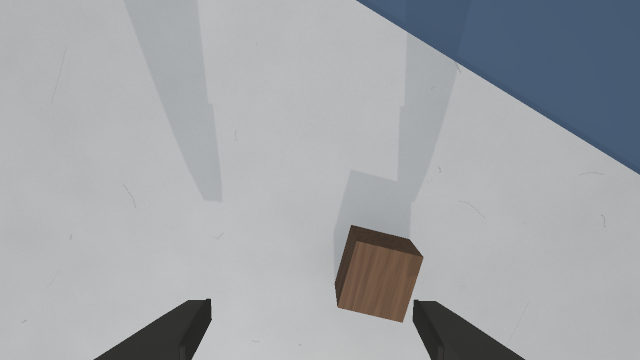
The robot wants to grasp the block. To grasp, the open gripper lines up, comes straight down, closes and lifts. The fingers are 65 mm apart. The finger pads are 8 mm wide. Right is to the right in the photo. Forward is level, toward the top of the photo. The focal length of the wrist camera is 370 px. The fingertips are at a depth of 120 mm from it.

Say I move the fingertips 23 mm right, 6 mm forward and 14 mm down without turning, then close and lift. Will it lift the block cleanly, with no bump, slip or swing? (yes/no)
yes

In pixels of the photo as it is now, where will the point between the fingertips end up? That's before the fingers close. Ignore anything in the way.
(376, 272)

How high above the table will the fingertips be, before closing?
14 mm

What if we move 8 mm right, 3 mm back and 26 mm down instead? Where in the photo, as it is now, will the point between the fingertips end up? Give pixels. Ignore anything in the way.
(333, 281)
